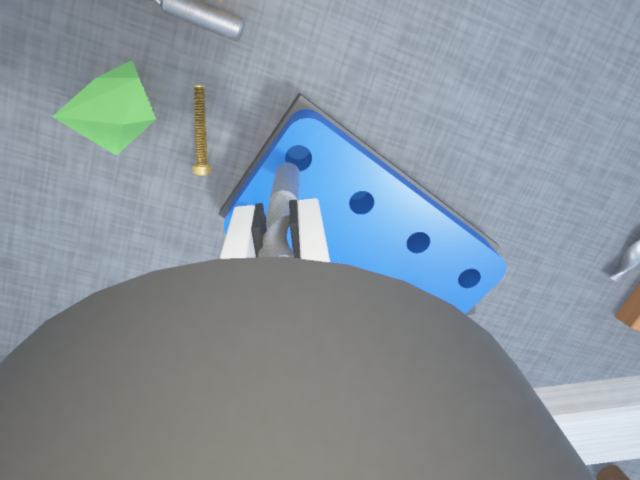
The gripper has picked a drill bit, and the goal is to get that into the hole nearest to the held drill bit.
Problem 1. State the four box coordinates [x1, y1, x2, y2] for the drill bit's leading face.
[277, 164, 297, 182]
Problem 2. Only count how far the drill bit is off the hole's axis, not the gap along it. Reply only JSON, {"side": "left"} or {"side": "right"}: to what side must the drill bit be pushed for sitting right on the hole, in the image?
{"side": "right"}
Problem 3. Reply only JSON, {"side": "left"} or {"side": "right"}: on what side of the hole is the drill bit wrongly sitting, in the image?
{"side": "left"}
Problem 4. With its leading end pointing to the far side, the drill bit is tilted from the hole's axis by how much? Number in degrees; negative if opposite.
-1
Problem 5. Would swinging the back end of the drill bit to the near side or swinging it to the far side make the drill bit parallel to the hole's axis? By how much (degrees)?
1° to the near side
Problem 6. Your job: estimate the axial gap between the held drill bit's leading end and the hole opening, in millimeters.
7
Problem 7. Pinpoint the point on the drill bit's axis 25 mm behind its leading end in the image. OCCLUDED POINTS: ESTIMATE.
(284, 195)
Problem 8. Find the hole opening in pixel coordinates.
(298, 158)
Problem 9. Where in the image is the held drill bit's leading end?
(287, 173)
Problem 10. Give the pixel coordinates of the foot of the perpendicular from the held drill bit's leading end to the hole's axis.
(298, 162)
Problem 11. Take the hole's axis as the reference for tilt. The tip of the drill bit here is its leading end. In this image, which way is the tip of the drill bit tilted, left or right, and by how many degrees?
Right, 2 degrees
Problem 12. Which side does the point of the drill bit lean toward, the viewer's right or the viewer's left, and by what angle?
The viewer's right, 2°
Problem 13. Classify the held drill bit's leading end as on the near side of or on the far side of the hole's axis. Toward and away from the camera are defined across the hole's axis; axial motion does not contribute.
far side
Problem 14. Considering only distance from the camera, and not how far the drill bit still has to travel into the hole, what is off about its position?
It is too far from the camera
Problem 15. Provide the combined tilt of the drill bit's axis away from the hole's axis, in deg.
2
